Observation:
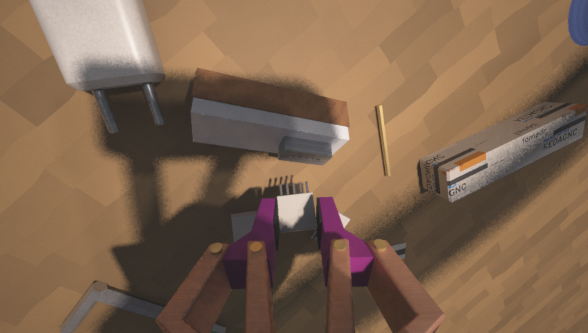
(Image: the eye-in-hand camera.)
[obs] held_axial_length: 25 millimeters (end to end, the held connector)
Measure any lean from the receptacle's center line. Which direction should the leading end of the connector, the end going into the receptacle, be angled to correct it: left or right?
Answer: right
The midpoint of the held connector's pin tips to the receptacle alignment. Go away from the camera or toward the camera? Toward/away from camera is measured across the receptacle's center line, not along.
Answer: Toward
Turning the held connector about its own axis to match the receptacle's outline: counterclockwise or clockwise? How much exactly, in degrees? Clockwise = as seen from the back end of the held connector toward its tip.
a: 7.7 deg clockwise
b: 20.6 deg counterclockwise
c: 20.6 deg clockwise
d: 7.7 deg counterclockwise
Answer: c
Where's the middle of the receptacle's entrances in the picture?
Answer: x=305, y=158
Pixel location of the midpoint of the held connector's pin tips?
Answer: x=293, y=183
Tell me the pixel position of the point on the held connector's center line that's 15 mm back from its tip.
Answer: x=296, y=210
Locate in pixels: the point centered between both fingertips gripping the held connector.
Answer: x=297, y=212
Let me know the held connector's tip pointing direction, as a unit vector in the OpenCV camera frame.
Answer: [-0.11, -0.92, 0.37]
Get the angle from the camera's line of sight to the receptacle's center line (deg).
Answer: 64.3
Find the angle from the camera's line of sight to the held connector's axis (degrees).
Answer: 72.1
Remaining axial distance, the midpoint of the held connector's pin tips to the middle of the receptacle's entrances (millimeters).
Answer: 9.8 mm
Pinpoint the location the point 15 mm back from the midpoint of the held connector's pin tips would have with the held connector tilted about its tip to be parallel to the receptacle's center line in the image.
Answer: x=293, y=210
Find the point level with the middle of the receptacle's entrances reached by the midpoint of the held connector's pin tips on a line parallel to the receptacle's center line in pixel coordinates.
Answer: x=292, y=166
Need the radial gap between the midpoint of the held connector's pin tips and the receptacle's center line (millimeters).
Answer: 11.8
